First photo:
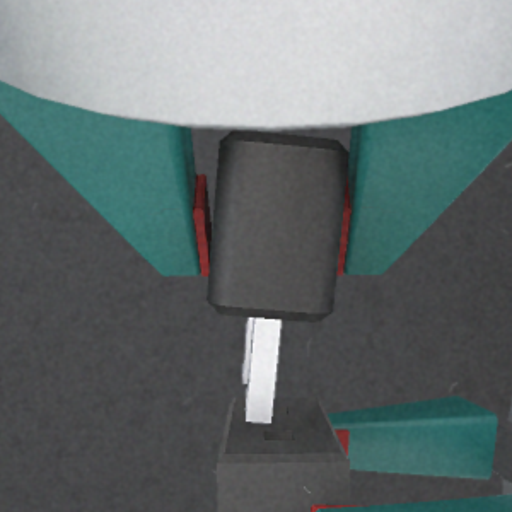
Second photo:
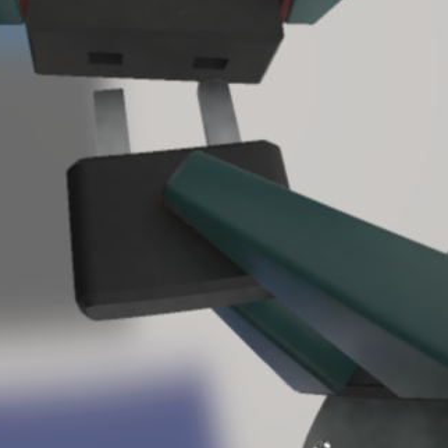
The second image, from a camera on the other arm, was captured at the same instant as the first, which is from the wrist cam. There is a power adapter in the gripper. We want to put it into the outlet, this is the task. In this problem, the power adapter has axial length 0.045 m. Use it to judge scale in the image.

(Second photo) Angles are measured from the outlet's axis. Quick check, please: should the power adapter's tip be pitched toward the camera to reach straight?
Yes

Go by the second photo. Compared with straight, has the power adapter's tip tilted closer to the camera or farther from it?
Farther from the camera.

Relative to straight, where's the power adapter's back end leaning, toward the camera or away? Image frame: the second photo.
It's leaning toward the camera.

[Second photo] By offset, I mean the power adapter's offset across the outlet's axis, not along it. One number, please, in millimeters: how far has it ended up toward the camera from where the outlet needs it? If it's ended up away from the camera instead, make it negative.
-4 mm

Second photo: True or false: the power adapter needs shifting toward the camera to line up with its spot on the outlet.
True

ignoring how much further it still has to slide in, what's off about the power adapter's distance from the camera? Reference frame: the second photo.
it's too far

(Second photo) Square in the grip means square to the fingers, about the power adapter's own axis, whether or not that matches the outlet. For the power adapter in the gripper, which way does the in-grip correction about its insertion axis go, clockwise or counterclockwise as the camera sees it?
clockwise

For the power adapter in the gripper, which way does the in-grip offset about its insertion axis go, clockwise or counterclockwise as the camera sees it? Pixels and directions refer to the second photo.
counterclockwise

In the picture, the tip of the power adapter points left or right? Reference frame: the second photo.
left

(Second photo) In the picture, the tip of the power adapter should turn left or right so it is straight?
right

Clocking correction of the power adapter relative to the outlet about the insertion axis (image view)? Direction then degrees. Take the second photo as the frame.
CW 3 deg

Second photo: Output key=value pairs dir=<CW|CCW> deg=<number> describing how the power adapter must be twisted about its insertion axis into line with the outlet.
dir=CW deg=3

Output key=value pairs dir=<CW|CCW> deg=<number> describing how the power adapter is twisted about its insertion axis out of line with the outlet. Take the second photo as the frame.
dir=CCW deg=3
